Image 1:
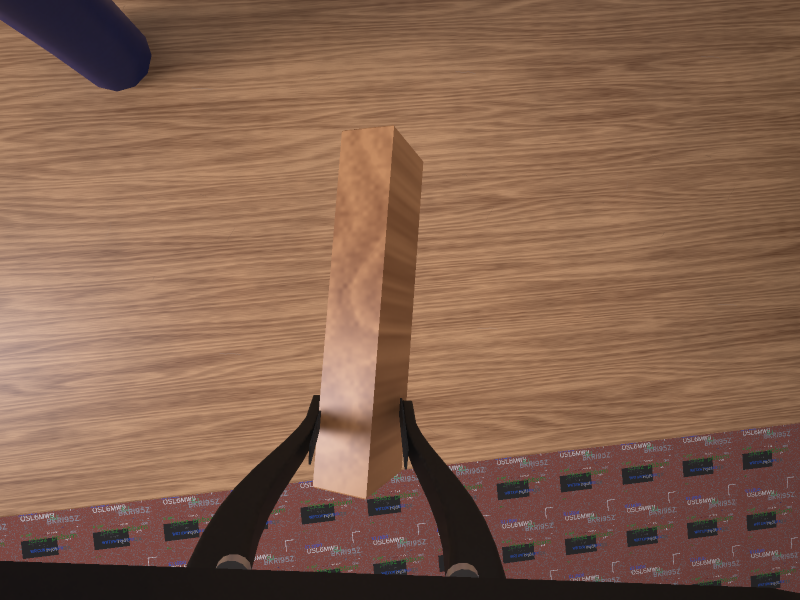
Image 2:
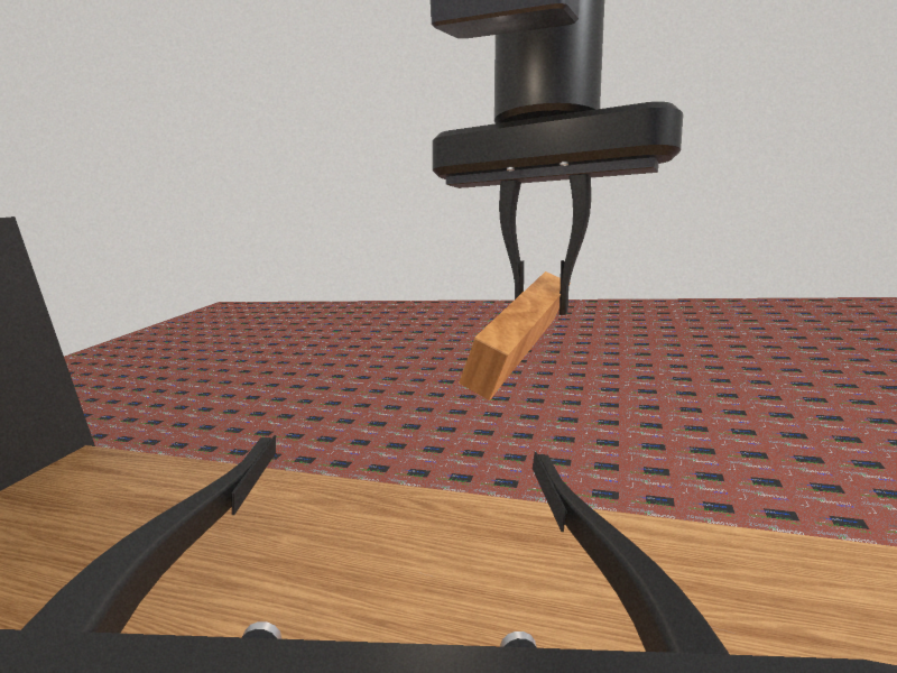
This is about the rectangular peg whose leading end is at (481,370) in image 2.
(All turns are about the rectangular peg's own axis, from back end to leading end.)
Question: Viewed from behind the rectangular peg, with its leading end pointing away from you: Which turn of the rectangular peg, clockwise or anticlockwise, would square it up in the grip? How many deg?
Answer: clockwise, 25°

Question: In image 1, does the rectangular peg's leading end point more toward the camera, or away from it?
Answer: away
